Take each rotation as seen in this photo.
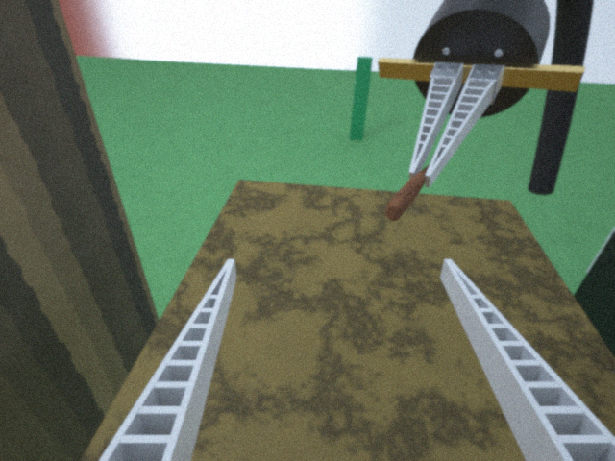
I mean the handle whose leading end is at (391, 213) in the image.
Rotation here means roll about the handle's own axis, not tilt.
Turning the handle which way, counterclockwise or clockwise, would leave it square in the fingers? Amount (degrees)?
10° counterclockwise

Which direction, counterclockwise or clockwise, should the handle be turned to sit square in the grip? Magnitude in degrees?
10° counterclockwise
